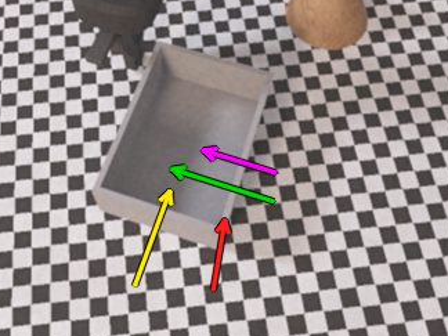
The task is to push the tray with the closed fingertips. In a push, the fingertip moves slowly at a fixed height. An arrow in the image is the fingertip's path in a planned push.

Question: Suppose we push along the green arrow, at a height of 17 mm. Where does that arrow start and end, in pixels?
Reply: From [273, 201] to [172, 169]

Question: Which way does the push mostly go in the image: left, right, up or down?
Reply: left

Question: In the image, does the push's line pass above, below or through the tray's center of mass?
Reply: Below it

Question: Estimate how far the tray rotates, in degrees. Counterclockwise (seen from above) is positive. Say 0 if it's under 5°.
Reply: -16
